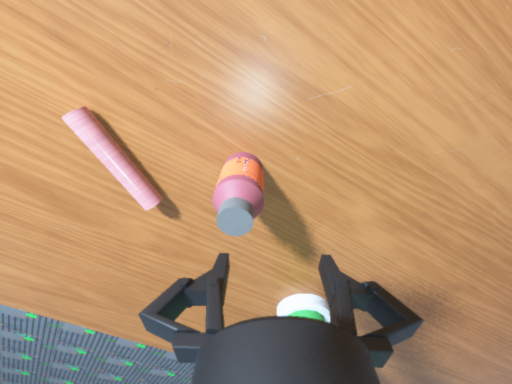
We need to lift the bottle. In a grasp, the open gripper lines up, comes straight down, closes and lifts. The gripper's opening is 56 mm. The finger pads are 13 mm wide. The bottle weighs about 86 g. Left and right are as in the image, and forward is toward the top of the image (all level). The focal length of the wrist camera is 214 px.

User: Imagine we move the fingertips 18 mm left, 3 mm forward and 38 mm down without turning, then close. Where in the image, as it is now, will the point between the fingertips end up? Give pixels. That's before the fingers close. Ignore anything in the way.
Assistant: [248, 219]

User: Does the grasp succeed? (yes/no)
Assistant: yes
